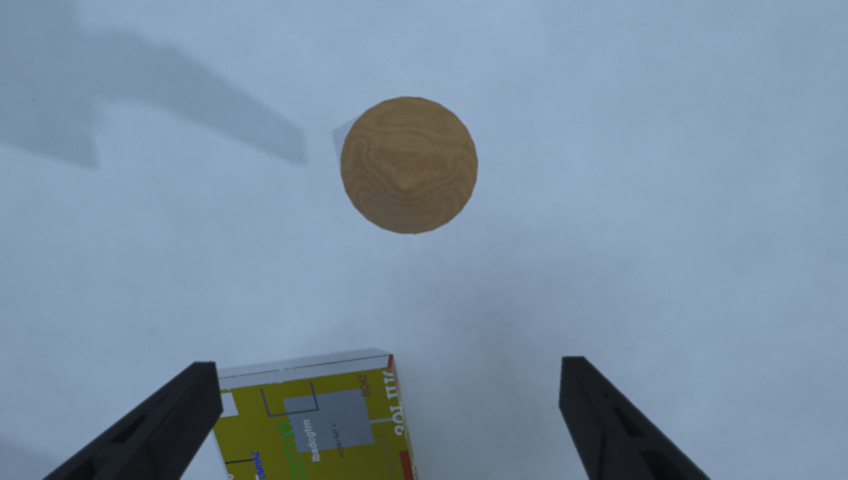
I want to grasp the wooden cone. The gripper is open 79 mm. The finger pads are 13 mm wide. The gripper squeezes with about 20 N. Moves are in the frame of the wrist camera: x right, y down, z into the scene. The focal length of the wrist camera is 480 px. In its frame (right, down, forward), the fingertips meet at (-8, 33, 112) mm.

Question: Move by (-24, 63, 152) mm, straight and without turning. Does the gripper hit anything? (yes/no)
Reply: yes

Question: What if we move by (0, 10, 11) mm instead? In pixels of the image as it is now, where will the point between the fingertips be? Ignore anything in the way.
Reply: (392, 409)

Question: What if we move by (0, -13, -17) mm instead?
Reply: (382, 342)

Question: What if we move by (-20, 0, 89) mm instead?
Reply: (355, 320)

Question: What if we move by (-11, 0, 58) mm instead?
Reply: (369, 334)

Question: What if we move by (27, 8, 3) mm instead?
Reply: (501, 413)

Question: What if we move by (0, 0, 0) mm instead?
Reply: (389, 382)

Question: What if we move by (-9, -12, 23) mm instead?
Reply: (364, 316)
